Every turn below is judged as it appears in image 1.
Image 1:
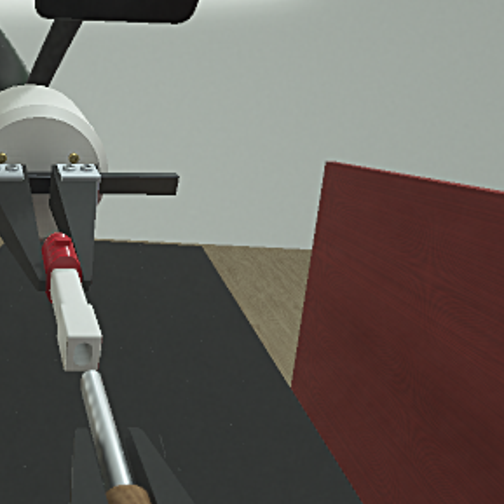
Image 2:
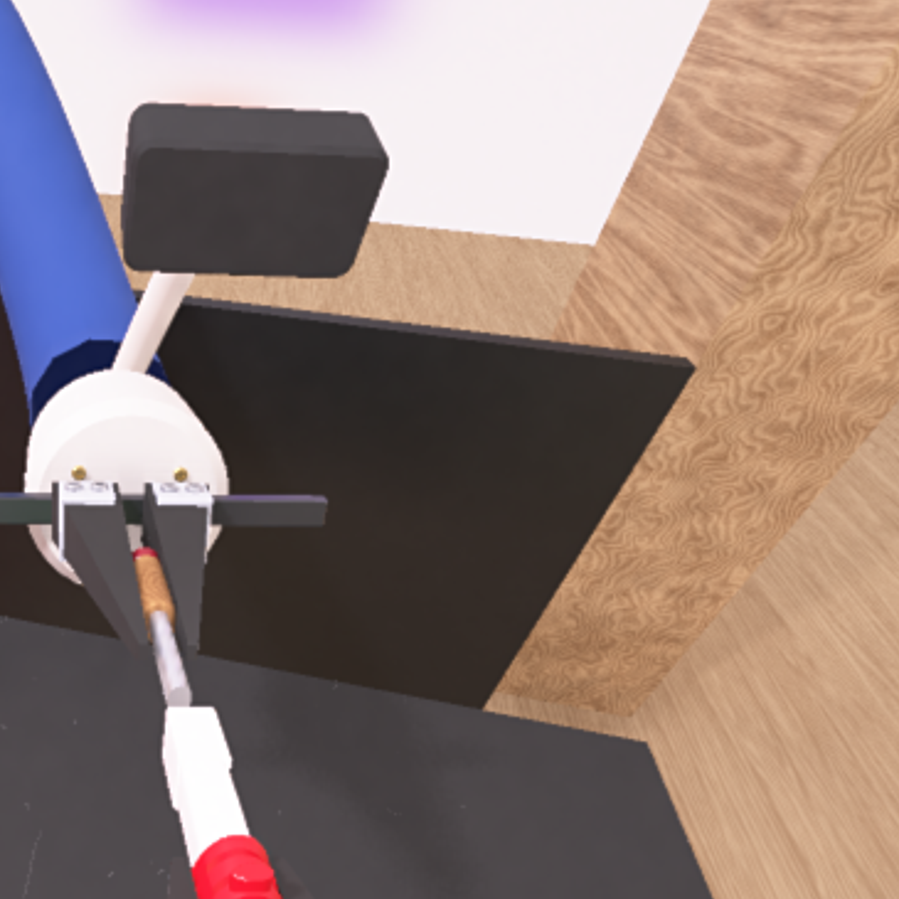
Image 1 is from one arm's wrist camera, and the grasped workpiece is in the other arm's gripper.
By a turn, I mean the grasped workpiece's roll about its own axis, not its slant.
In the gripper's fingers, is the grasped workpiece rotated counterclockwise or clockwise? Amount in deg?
0°
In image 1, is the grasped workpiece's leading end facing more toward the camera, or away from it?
toward
